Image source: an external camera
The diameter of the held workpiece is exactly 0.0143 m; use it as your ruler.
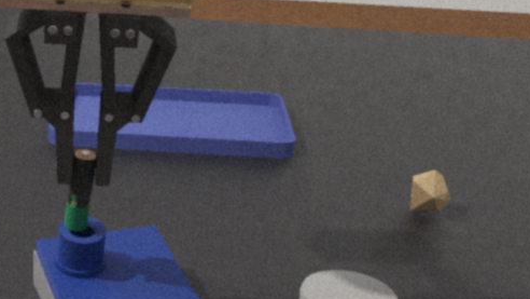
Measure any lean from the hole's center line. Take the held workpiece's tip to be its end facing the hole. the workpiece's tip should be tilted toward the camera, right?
no

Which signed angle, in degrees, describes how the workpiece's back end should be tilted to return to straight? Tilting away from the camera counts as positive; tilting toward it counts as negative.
-2°

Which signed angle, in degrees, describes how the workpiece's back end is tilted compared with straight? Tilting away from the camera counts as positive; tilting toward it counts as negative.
+2°

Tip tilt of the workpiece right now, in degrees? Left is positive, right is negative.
+3°

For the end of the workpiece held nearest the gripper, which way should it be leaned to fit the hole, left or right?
left

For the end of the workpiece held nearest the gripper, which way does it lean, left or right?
right

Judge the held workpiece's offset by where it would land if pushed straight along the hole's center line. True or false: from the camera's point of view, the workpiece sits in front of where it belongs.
False

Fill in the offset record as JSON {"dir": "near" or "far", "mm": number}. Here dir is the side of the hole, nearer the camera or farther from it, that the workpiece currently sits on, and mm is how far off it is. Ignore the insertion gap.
{"dir": "far", "mm": 2}

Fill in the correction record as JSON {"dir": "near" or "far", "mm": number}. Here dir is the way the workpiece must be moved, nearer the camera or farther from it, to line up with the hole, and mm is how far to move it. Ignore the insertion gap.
{"dir": "near", "mm": 2}

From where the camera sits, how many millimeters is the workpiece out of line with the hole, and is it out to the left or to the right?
4 mm, to the left

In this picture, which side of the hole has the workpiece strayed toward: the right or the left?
It has strayed toward the left.

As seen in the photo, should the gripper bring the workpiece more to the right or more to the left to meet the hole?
It should bring it more to the right.
